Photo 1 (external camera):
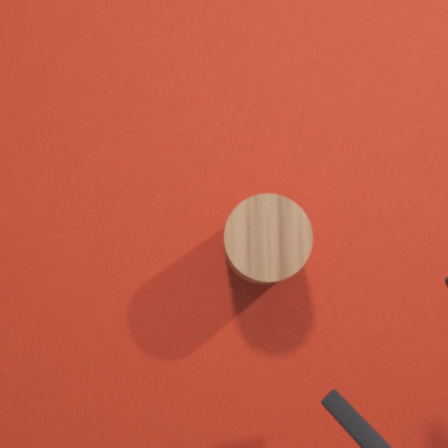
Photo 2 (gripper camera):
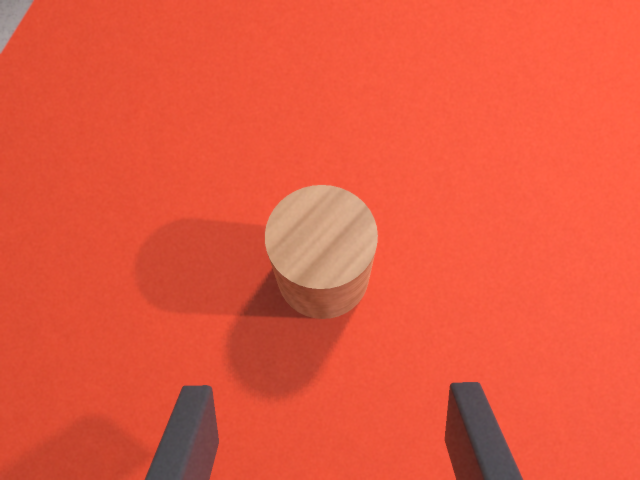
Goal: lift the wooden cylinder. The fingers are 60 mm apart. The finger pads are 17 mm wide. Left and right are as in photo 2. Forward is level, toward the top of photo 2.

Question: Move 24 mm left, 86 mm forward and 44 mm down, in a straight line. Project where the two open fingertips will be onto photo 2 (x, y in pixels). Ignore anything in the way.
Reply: [197, 199] and [343, 197]

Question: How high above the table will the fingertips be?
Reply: 39 mm

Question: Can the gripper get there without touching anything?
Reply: No.
